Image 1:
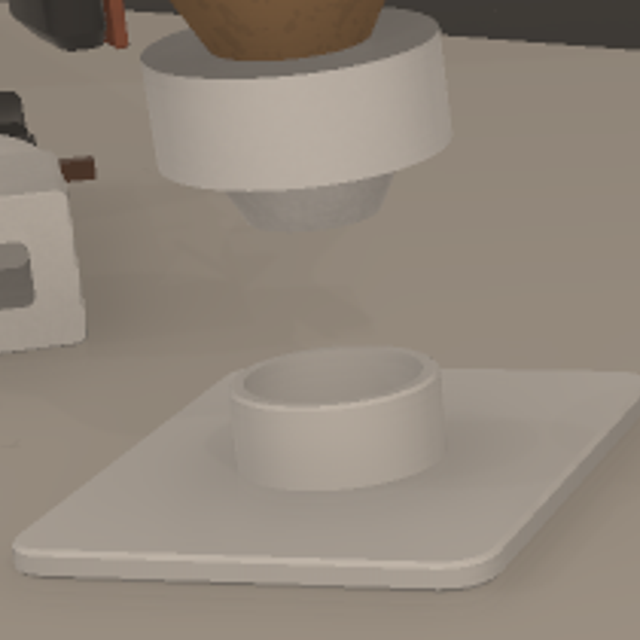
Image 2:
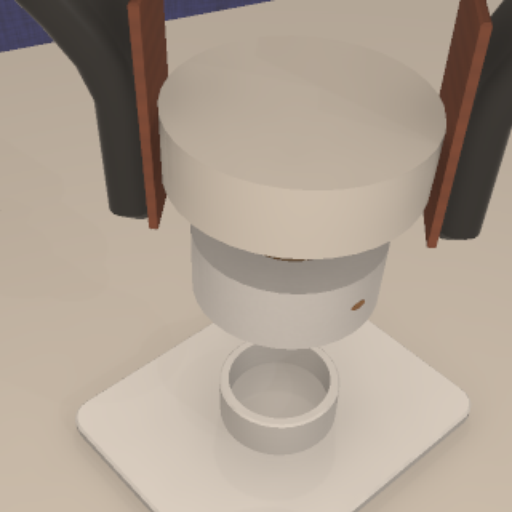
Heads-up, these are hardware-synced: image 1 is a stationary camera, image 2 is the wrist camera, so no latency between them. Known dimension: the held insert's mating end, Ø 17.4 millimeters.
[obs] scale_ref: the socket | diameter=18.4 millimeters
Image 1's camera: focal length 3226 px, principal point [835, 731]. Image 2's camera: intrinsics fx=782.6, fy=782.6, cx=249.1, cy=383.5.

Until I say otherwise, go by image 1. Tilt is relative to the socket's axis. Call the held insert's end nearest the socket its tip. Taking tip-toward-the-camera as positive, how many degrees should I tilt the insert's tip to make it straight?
2 degrees
